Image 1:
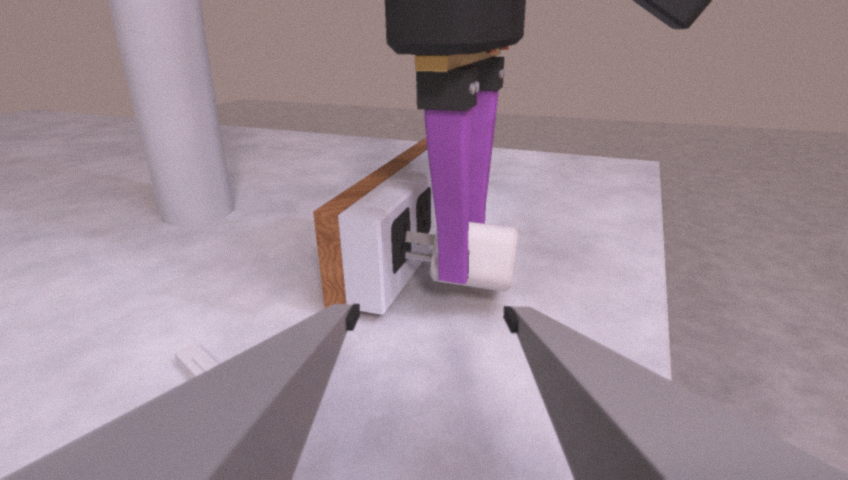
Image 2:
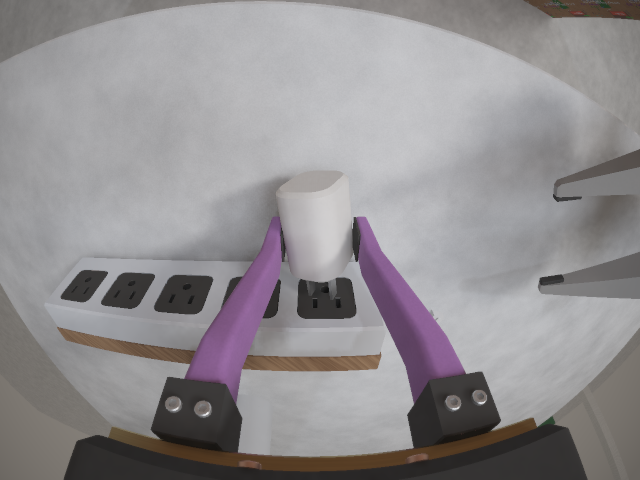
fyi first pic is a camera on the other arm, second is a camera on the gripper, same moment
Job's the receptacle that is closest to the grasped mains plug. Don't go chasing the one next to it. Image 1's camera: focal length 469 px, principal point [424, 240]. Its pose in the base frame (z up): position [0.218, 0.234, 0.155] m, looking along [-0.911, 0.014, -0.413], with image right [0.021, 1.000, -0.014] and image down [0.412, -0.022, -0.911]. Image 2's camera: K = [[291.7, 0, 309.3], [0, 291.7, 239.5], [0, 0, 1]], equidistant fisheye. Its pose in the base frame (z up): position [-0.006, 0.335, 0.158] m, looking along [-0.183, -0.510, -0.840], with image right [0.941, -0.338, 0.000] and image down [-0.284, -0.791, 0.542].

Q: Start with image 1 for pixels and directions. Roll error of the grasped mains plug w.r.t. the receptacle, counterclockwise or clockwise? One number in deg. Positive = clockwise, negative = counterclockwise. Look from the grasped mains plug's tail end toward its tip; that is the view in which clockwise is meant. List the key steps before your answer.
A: Across its tip, its midline runs from [404, 258] to [408, 231]
Matched to the receptacle, that would run from [406, 257] to [407, 232]
So it's rolled about 25° clockwise
=> 25
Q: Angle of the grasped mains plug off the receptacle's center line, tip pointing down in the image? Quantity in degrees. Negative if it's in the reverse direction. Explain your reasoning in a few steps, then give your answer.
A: Tip at [406, 244]
50 mm back along its center line: [490, 256]
If it were straight, that would be at [490, 255]
The difference has a component of 1.0 px down in the image
At about 1.75 px/mm, that's 1.0 / 1.75 = 0.6 mm
Its tail end leans asin(0.6 / 50) = 1° that way, so its tip points up in the image
=> -1
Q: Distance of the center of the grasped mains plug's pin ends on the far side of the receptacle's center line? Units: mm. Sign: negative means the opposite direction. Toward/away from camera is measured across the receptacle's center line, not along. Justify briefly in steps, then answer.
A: Image 1: tip at [406, 244], receptacle at [401, 240]
Image 2: tip at [326, 289], receptacle at [326, 296]
Let g be the gap along the axis, d the offset away from image 1's camera, and s the offset downward in image 1
s ≈ 2.3 mm
In image 1 it looks 3.2 mm out along the axis: 0.94 g + 0.34 d = 3.2
In image 2 it looks -0.1 mm across the axis (right is positive): -0.93 d + 0.37 s = -0.1
Solving: g = 3.0 mm, d = 1.0 mm
=> 1.0
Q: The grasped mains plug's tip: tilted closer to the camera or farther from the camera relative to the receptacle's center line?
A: Closer
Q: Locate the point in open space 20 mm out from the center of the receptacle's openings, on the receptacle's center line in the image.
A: [433, 244]
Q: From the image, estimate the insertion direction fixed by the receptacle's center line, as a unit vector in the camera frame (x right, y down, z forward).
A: [-0.95, -0.12, 0.29]
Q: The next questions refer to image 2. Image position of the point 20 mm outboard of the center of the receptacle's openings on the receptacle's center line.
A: [327, 268]
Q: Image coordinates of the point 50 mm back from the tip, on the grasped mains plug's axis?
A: [315, 206]
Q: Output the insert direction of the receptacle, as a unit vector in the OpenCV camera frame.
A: [0.00, 0.84, 0.54]
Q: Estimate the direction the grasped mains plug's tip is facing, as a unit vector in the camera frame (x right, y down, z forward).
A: [0.13, 0.87, 0.47]
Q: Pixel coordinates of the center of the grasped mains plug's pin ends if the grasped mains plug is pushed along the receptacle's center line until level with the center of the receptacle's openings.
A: [326, 293]
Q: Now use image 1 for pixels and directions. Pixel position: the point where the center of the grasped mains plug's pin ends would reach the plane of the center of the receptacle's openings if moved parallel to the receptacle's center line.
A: [401, 244]
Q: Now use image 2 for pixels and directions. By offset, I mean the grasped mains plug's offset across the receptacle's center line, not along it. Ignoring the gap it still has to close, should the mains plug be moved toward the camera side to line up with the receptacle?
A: Yes
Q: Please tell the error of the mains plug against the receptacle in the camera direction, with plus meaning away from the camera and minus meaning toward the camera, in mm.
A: +2.6 mm
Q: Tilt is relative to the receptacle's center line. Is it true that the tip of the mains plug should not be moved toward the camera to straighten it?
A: Yes
